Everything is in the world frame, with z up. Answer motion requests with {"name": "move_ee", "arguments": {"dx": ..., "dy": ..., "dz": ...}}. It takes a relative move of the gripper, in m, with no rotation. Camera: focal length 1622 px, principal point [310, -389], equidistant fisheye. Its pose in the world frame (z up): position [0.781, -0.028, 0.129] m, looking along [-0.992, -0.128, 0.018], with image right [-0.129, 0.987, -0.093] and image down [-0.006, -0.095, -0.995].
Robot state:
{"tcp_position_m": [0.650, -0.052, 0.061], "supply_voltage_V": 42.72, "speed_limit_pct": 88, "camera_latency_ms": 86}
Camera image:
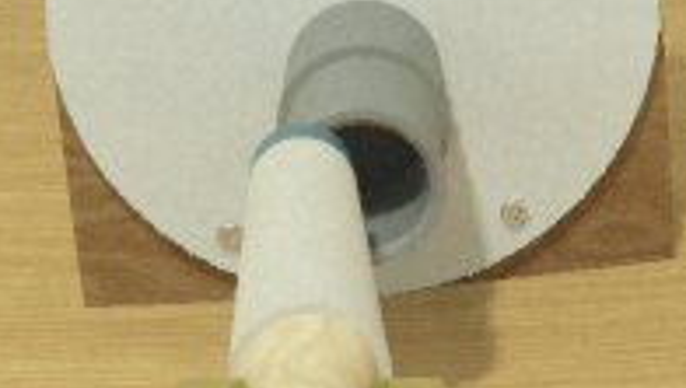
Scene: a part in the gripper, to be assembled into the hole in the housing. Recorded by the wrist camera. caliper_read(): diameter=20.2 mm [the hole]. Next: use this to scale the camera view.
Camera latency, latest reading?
86 ms
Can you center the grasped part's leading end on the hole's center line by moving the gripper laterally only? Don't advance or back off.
{"name": "move_ee", "arguments": {"dx": -0.001, "dy": 0.008, "dz": -0.006}}
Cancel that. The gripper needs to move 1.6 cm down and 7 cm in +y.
{"name": "move_ee", "arguments": {"dx": 0.000, "dy": 0.070, "dz": -0.016}}
